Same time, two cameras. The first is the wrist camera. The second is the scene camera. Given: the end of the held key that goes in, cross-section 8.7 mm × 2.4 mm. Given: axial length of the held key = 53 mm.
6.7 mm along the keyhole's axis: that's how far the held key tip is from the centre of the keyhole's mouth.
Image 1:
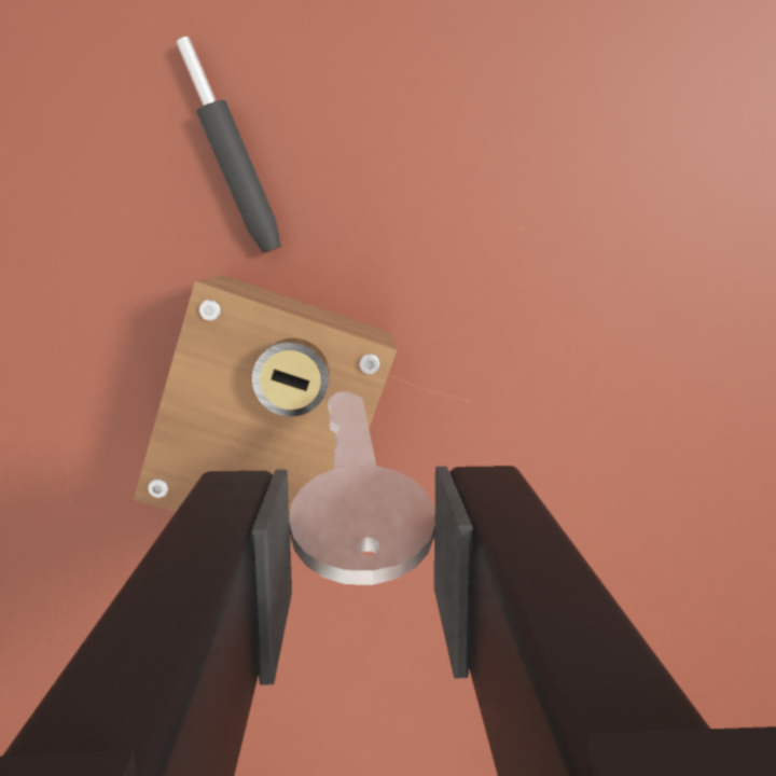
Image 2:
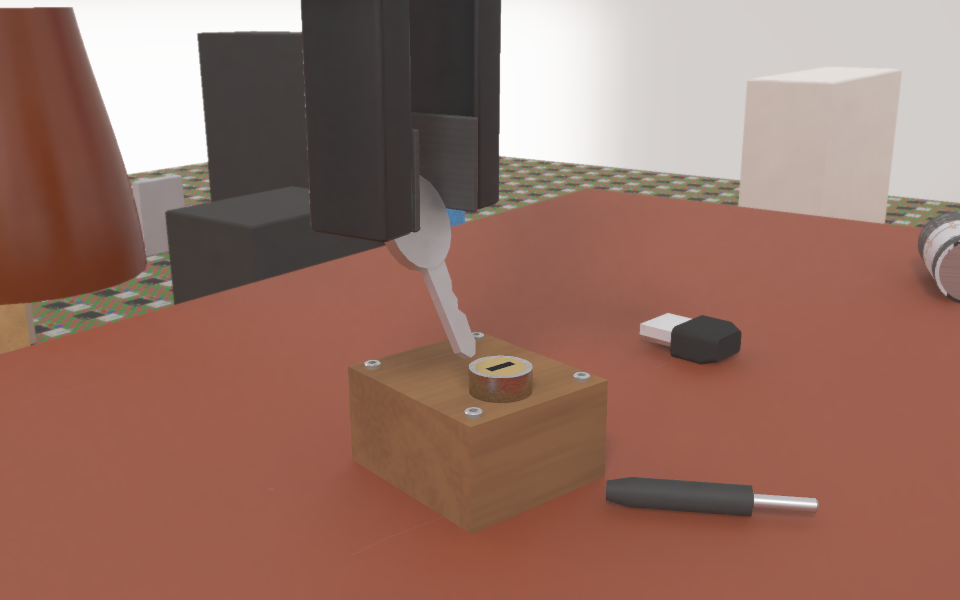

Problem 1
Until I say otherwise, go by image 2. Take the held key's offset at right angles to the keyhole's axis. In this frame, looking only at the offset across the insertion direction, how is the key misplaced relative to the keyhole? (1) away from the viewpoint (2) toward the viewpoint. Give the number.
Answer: 2
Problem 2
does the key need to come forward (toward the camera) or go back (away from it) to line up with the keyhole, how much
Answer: back, 10 mm
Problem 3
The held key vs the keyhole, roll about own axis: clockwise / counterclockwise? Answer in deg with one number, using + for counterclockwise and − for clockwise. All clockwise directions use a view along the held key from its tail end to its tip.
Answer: 19.6
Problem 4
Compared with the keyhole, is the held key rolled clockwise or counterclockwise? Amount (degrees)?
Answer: counterclockwise, 19.6°
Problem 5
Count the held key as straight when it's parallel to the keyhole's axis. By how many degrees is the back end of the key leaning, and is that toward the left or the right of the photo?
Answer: 21.1°, toward the left.
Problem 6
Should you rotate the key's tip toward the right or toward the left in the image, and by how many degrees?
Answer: Toward the left, 21.1°
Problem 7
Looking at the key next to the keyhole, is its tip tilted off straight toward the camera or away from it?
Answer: Its tip is tilted off toward the camera.
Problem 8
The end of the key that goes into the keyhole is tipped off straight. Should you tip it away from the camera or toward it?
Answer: away
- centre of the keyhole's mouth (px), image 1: [290, 380]
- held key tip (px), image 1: [342, 396]
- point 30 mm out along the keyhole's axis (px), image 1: [273, 413]
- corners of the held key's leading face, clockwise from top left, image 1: [336, 392], [347, 391], [347, 400], [336, 400]
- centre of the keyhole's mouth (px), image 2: [500, 366]
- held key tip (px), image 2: [469, 356]
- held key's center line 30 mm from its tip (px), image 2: [429, 256]
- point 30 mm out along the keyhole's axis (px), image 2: [500, 265]
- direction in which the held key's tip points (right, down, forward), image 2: [0.37, 0.91, 0.19]
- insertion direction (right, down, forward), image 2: [0.01, 0.96, 0.29]
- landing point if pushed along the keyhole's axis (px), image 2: [470, 379]
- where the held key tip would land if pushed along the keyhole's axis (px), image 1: [343, 389]
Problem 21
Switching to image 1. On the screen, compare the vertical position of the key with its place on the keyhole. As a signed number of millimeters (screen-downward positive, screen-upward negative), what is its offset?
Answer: +2 mm
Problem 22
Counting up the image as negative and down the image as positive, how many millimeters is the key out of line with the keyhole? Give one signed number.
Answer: +2 mm
